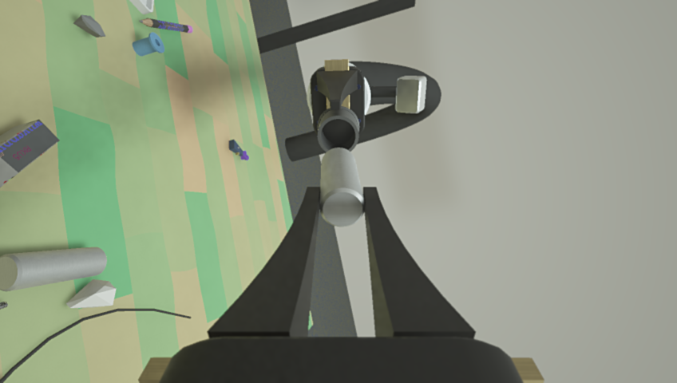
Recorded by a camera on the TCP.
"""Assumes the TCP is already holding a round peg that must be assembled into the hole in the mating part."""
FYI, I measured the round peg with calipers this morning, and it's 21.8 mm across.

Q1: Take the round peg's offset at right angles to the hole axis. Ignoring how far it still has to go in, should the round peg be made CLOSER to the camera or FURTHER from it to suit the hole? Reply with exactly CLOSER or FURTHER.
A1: CLOSER
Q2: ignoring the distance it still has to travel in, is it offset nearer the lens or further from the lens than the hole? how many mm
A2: further from the lens, 9 mm
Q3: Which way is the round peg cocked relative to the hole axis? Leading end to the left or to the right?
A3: left
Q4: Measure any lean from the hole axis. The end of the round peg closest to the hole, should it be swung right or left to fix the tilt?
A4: It should be swung right.
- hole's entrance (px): [338, 136]
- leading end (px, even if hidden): [338, 163]
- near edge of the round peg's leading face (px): [338, 149]
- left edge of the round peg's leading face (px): [323, 162]
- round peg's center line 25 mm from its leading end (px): [339, 180]
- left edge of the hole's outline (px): [320, 135]
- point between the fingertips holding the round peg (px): [341, 191]
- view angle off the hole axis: 18°
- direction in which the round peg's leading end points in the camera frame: [-0.05, -0.48, 0.88]
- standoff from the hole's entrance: 0.026 m
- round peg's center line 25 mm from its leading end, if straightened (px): [337, 180]
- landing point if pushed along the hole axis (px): [338, 149]
